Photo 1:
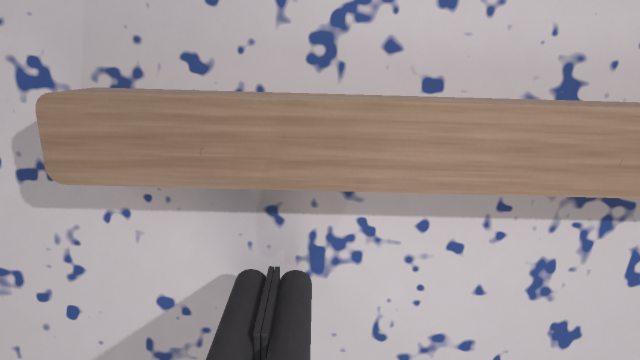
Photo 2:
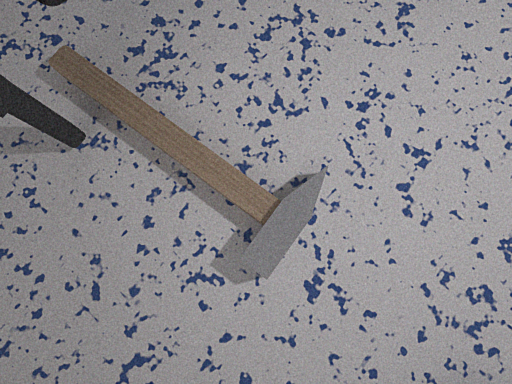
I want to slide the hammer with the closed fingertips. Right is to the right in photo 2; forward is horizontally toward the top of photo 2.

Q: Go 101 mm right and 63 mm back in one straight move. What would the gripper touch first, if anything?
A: Nothing
